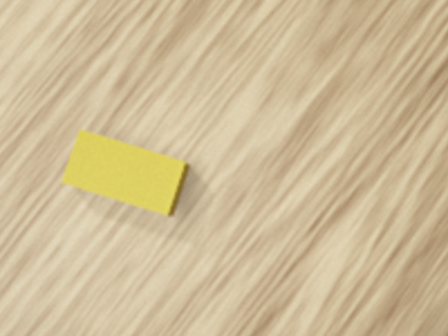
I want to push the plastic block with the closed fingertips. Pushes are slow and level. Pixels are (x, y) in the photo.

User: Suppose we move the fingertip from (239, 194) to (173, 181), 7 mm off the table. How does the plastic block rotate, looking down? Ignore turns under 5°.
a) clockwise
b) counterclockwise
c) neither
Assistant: c
